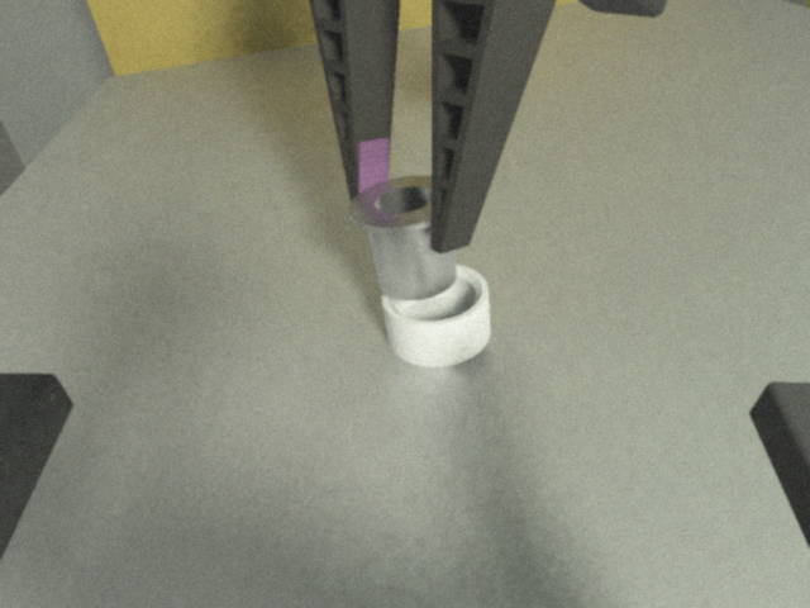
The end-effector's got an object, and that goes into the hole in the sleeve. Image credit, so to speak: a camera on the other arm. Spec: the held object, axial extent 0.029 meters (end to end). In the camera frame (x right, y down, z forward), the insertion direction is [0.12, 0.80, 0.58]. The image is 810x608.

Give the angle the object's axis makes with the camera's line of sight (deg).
57.9
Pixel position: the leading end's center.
[418, 278]
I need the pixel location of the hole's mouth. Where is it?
[434, 292]
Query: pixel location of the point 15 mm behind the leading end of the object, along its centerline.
[411, 239]
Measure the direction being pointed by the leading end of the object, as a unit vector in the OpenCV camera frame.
[0.15, 0.81, 0.56]
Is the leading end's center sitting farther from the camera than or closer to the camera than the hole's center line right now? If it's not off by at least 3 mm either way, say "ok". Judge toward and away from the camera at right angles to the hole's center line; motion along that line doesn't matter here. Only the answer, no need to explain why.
farther
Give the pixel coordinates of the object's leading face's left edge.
[379, 284]
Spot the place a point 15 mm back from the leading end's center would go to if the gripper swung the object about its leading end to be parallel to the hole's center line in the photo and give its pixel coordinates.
[413, 240]
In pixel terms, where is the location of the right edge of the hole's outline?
[475, 286]
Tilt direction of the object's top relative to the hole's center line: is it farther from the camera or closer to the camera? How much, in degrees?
1.4 degrees farther
